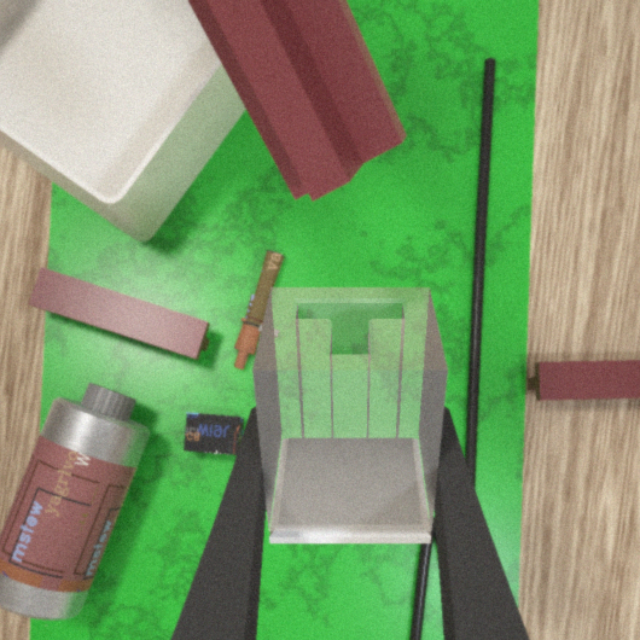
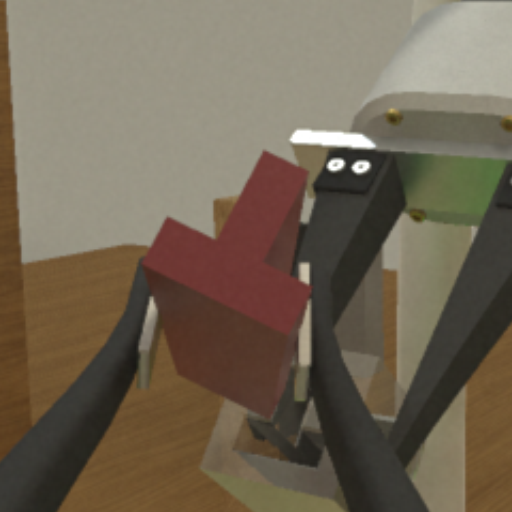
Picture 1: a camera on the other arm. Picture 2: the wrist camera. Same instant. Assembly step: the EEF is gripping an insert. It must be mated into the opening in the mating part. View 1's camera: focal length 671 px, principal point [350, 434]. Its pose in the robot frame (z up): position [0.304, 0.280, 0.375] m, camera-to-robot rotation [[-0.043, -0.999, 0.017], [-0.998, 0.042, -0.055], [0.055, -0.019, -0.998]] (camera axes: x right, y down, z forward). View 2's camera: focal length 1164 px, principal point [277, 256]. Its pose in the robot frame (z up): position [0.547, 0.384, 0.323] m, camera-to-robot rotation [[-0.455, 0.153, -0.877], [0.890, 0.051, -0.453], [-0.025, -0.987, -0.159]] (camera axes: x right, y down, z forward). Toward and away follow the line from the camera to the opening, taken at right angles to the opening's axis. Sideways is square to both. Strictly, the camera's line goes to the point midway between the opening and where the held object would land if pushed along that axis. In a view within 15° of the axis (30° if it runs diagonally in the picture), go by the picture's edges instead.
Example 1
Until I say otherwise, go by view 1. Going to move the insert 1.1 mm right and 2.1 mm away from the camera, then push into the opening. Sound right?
No. Swing the insert's back end 28° right and 9° toward the camera, pivoting on its tip. Turn it 9° counterclockwise, as seen from its back end. Then make that move, and guide it straight in.
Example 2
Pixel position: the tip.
[343, 176]
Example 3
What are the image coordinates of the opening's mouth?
[350, 324]
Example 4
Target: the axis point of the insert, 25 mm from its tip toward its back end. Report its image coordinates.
[263, 15]
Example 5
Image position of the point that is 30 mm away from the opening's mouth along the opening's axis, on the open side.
[350, 158]
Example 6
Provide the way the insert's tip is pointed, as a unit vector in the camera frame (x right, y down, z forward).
[0.46, 0.78, 0.41]
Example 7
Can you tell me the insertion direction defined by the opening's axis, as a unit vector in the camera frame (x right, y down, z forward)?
[0.00, 0.80, 0.60]
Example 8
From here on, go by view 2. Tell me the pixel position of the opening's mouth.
[288, 412]
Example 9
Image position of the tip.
[246, 351]
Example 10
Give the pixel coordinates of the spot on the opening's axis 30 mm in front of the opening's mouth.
[233, 355]
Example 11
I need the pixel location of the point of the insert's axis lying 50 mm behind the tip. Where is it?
[248, 297]
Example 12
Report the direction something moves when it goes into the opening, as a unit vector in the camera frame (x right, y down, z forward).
[0.37, 0.49, 0.79]
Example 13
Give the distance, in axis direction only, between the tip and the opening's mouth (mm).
27.7 mm
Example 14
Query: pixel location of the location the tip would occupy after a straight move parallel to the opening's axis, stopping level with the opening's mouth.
[296, 404]
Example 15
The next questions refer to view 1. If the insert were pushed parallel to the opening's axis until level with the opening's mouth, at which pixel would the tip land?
[344, 329]
